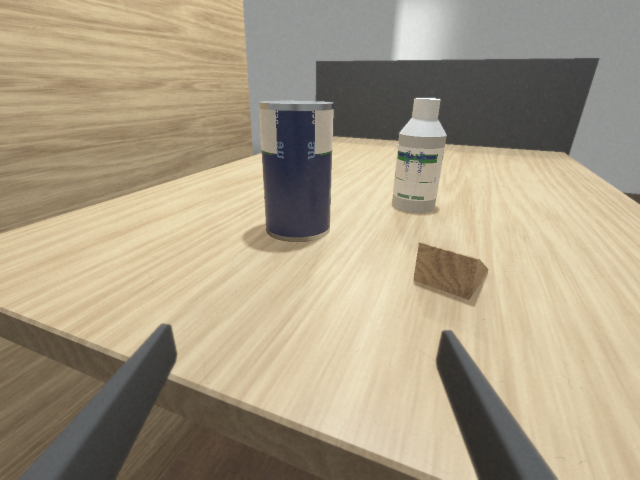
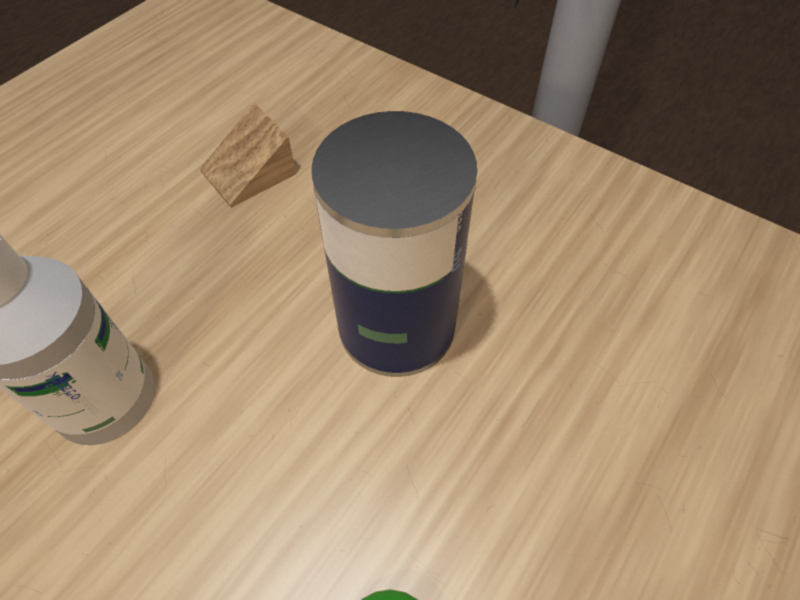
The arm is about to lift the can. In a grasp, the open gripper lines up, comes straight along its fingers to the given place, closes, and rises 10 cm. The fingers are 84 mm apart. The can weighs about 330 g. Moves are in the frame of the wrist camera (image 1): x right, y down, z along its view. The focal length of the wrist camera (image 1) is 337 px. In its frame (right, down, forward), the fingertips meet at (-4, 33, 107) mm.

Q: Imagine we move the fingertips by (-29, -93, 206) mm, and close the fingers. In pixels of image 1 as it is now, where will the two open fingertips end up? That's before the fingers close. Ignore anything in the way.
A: (238, 174) and (329, 175)

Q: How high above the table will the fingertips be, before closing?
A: 60 mm

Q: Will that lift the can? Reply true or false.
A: false
